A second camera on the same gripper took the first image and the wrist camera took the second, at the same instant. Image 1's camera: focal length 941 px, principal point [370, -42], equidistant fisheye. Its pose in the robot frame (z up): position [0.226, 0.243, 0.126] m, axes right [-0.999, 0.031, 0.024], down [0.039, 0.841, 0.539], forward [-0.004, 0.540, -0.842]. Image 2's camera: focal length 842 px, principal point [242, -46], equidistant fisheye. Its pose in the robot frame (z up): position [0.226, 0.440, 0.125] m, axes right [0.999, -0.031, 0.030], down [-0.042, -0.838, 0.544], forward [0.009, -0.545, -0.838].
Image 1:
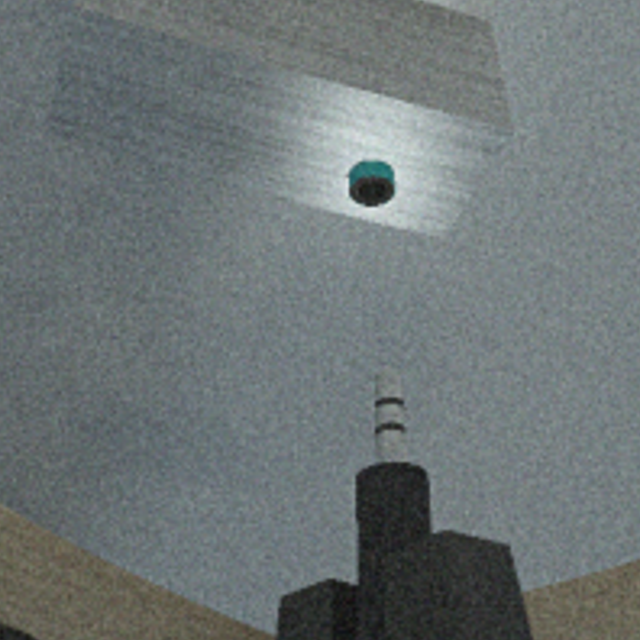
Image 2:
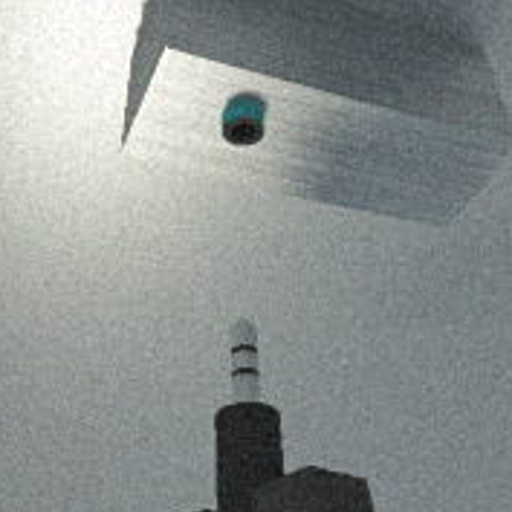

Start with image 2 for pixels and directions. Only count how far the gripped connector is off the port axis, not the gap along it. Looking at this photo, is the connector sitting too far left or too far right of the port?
It's sitting too far left.
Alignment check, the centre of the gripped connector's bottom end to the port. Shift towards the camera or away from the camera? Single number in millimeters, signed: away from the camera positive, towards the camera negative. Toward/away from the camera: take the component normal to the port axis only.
-3.2
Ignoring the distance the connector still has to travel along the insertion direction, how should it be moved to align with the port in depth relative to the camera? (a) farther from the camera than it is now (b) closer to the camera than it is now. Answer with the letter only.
b
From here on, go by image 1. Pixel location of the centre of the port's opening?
[372, 191]
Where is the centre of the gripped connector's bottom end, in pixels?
[388, 374]
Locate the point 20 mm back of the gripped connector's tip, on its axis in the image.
[394, 524]
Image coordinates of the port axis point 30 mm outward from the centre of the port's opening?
[378, 361]
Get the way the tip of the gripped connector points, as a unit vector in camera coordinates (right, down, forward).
[-0.02, -0.55, 0.84]
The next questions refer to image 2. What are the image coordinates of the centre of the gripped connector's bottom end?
[243, 324]
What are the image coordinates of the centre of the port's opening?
[243, 131]
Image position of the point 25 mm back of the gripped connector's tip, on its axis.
[251, 495]
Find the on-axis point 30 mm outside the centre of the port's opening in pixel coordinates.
[250, 286]
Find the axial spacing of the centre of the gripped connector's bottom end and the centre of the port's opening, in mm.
34.1 mm
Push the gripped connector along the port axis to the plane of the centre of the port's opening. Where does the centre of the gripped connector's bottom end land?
[236, 145]
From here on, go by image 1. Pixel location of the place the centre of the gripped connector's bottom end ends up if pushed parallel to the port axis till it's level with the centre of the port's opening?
[379, 175]
